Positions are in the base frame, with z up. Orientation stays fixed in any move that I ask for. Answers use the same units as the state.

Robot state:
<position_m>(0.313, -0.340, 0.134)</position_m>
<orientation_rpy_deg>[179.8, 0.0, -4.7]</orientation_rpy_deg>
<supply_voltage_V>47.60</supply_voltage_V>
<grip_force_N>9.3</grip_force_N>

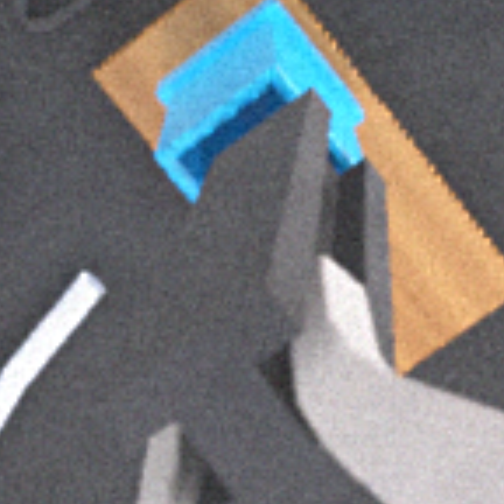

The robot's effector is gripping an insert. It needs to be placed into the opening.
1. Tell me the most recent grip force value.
9.3 N
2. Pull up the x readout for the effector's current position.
0.313 m
